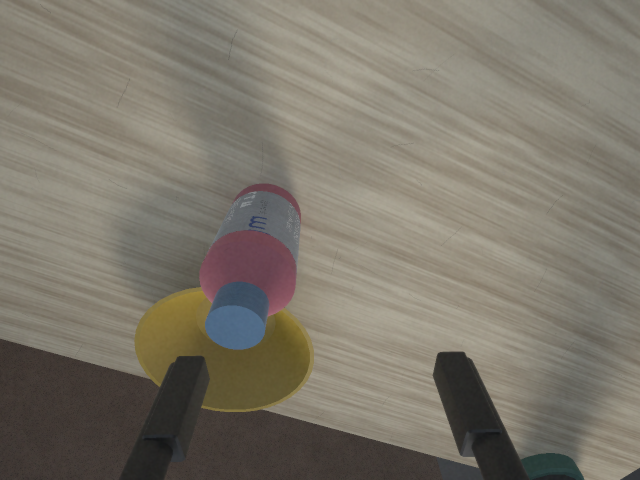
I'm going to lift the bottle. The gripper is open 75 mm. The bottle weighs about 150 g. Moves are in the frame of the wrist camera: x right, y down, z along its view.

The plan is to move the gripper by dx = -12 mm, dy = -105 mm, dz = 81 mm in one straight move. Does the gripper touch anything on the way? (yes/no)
no
